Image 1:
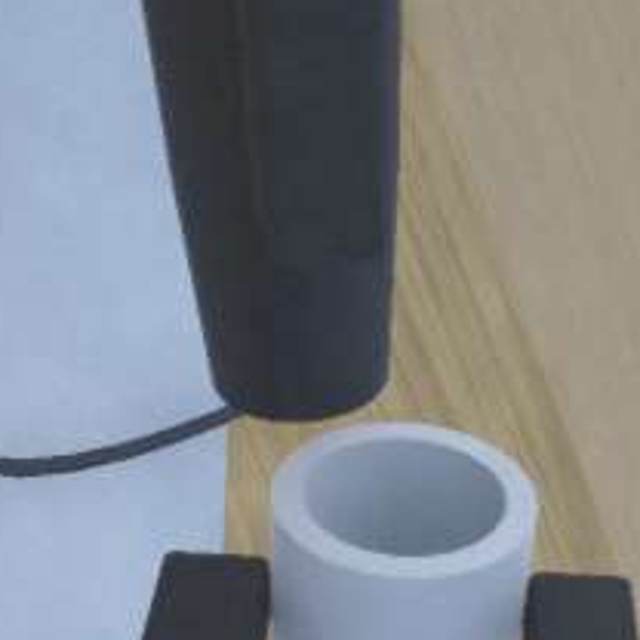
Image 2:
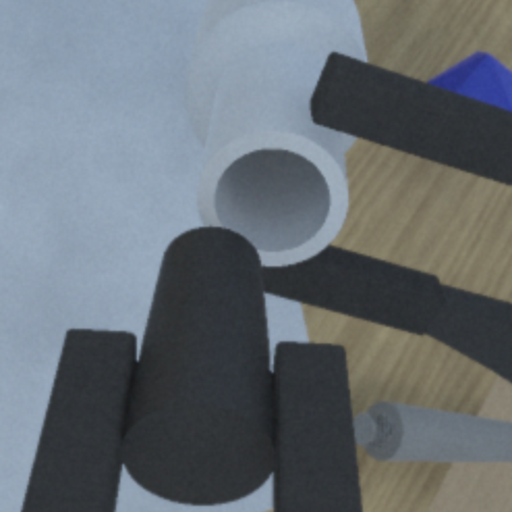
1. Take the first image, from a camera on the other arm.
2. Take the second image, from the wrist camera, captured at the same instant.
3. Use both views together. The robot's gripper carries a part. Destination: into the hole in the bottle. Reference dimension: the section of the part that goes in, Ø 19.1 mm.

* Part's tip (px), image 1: (301, 372)
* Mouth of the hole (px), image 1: (405, 494)
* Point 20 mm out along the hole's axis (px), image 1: (418, 301)
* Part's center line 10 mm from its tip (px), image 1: (293, 276)
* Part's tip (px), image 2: (211, 268)
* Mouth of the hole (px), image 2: (272, 202)
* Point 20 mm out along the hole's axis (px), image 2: (269, 267)
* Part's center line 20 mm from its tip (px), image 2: (205, 349)
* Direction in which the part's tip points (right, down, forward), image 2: [0.03, -0.66, 0.75]
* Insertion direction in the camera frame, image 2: [0.06, -0.60, 0.80]
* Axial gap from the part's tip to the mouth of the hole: 8.5 mm
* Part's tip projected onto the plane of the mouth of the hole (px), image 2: (215, 241)
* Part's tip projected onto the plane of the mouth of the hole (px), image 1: (300, 447)
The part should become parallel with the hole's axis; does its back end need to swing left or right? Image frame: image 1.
Right
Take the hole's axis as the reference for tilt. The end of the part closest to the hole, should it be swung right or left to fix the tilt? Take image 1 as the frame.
It should be swung left.
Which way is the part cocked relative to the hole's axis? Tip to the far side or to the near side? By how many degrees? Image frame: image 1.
3° to the far side
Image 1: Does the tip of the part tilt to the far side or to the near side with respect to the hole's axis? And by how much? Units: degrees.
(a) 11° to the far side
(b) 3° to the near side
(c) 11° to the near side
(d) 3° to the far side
d
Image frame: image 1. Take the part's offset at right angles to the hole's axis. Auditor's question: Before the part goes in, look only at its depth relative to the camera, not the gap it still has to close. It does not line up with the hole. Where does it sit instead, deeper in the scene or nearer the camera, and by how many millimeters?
Deeper in the scene, 7.1 mm
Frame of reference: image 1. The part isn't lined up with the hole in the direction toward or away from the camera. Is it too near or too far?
Too far
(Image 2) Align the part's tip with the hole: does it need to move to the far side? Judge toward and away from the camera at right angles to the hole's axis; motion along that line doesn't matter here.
No
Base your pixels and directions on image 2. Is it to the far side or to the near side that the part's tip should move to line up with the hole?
Near side
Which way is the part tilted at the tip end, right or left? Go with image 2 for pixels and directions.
Left
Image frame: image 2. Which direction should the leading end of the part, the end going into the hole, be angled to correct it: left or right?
right
